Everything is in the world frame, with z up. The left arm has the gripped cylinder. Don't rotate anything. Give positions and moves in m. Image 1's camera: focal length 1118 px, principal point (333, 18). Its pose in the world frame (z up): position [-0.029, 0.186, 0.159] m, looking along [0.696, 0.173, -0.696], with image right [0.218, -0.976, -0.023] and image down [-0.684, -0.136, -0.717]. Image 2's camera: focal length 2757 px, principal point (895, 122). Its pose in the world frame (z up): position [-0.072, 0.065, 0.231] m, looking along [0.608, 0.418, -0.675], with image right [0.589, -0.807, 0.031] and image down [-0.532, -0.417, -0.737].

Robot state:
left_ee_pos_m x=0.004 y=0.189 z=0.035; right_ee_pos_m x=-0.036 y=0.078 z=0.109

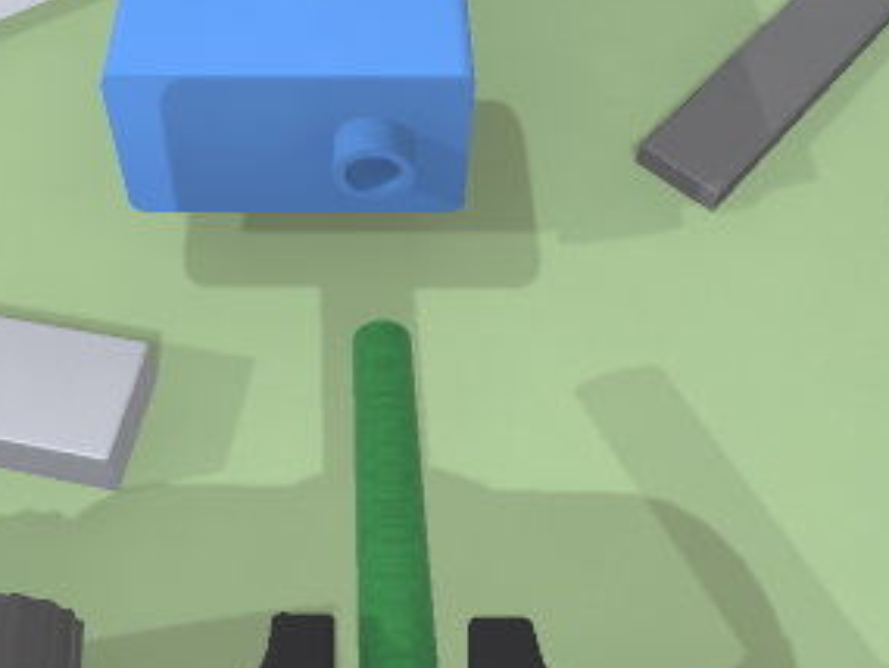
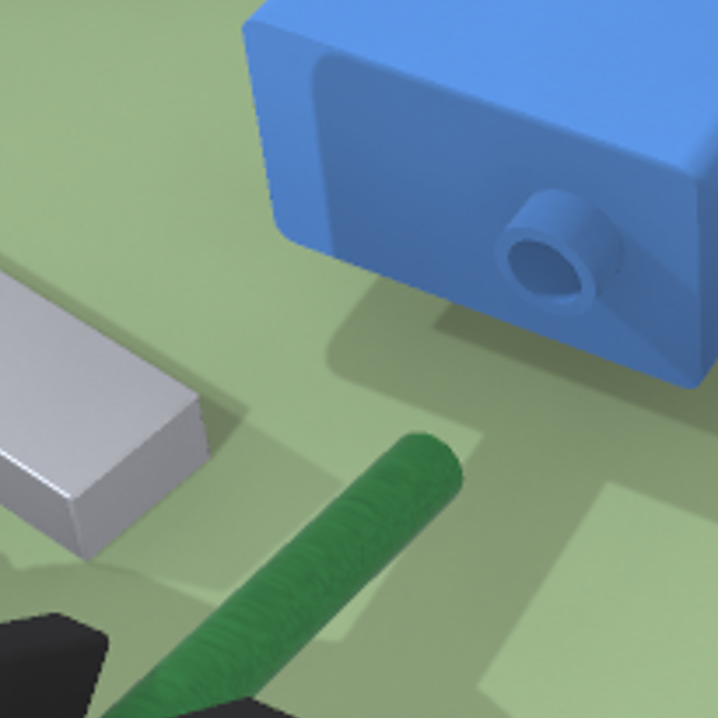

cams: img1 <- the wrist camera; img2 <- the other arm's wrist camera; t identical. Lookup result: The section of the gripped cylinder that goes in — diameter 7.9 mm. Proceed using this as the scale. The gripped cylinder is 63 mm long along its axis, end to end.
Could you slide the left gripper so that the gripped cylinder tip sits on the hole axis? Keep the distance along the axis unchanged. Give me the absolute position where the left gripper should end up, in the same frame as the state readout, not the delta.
x=0.004 y=0.190 z=0.039
